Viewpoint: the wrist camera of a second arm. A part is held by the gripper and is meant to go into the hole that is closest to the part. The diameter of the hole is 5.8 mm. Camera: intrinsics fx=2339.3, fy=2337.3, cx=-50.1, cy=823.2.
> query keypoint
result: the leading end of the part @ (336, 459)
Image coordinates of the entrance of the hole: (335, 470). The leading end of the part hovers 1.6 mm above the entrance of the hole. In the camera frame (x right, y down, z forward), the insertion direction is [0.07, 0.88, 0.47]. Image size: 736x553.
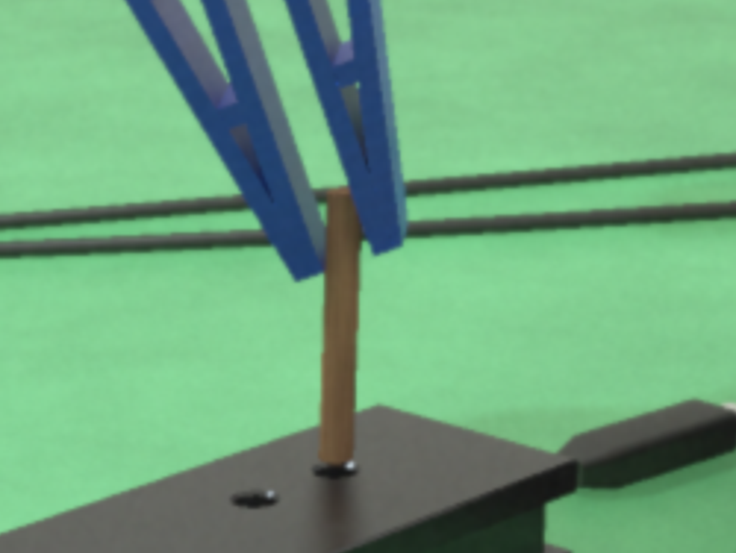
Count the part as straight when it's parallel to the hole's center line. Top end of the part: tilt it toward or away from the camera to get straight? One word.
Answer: toward
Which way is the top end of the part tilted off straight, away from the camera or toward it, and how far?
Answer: Away from the camera, 3 degrees
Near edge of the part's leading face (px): (335, 464)
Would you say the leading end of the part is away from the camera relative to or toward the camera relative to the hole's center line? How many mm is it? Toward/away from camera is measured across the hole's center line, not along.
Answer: 0.1 mm toward
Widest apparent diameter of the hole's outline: 44 px
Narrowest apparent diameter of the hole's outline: 15 px
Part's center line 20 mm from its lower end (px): (341, 309)
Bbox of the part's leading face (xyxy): [318, 454, 353, 464]
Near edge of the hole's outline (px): (335, 477)
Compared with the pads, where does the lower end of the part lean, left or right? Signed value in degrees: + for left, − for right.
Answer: 20
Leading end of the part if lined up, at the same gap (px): (336, 459)
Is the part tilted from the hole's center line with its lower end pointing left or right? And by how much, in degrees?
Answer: 1° left
